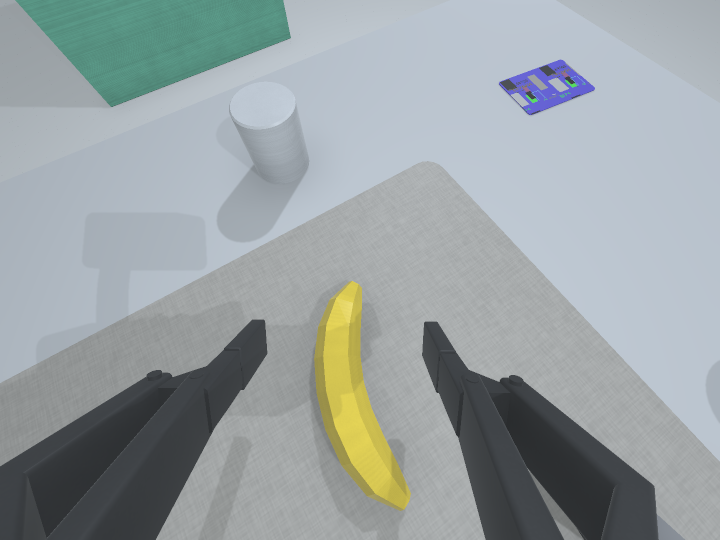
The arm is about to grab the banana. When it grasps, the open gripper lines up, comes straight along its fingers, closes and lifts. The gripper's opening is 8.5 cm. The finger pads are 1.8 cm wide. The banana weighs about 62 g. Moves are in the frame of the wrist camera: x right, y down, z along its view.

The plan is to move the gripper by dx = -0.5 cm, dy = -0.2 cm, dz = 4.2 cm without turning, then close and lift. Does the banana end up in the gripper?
Yes

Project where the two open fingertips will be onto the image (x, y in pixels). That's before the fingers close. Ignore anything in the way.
(278, 319) and (401, 321)

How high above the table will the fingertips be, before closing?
1.3 cm

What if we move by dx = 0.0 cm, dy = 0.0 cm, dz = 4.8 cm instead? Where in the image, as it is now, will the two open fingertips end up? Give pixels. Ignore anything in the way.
(288, 321) and (407, 322)

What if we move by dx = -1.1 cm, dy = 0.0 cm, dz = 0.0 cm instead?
(246, 337) and (402, 339)

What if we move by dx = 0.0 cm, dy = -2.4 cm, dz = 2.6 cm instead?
(279, 289) and (414, 291)

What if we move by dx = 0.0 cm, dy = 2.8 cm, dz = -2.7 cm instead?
(246, 414) and (436, 417)

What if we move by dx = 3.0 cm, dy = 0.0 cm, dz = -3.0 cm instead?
(311, 353) and (505, 355)

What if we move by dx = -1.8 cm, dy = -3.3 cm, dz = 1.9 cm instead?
(247, 276) and (386, 277)
